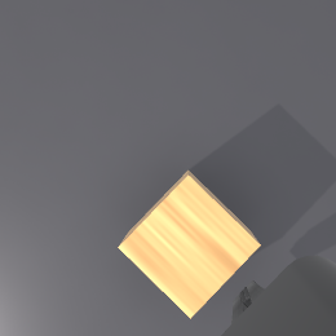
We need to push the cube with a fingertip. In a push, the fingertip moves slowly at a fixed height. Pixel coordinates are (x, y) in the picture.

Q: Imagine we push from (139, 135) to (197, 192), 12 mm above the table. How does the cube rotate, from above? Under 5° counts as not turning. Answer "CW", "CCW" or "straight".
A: CW
